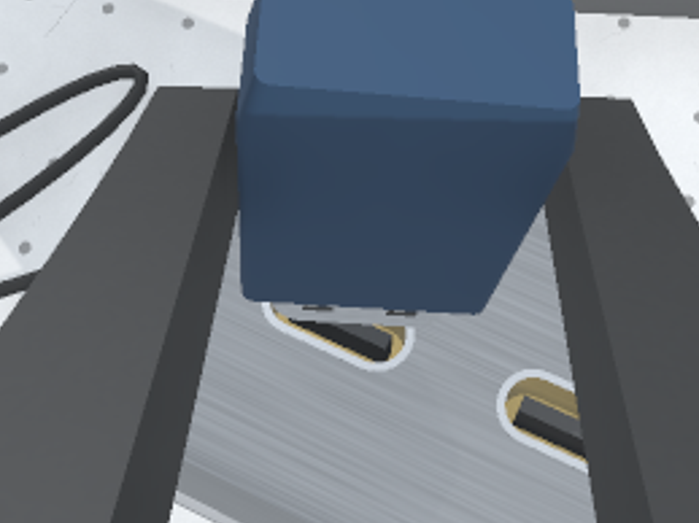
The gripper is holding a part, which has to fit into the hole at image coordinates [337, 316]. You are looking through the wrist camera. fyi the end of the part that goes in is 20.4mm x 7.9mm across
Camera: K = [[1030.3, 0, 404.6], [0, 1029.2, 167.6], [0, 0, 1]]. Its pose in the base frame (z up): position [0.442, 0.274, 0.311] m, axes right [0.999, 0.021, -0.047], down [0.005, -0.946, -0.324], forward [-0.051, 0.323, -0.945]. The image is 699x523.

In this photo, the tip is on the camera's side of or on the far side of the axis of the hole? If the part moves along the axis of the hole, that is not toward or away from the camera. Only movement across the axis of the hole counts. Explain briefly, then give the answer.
Tip at (357, 291), hole at (337, 316)
Gap along the axis ≈ 32.0 mm
Pushed straight in, it lands at (362, 371)
Its miss has a component of 56.9 px towards the camera
Scale that way ≈ 6.78 px/mm
Offset = 56.9 / 6.78 = 8.4 mm
So: camera's side
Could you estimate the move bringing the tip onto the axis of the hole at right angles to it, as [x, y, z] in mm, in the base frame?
[-3.9, 7.9, -0.9]
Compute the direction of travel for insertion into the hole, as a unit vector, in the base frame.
[-0.06, -0.15, -0.99]
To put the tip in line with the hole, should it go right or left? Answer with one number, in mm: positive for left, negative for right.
2.8
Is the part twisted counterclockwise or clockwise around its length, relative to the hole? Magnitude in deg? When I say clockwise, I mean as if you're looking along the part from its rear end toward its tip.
counterclockwise, 24°
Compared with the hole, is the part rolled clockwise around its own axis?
no
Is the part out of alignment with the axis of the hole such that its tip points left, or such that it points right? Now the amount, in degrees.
left, 6°
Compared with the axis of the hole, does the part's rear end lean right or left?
right
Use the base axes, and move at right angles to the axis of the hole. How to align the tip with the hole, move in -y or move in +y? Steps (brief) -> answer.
Move right ≈ -2.8 mm, along [0.99, 0.12, -0.08]
Move away from the camera ≈ 8.4 mm, along [-0.14, 0.98, -0.14]
y: -2.8 × 0.12 + 8.4 × 0.98 = 7.9 mm
So: +y
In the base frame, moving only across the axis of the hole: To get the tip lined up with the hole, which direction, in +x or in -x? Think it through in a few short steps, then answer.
Move right ≈ -2.8 mm, along [0.99, 0.12, -0.08]
Move away from the camera ≈ 8.4 mm, along [-0.14, 0.98, -0.14]
x: -2.8 × 0.99 + 8.4 × -0.14 = -3.9 mm
So: -x
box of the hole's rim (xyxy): [270, 272, 405, 363]
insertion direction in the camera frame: [-0.02, 0.46, 0.89]
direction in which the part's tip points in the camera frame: [-0.13, 0.47, 0.88]
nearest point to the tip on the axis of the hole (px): (327, 226)
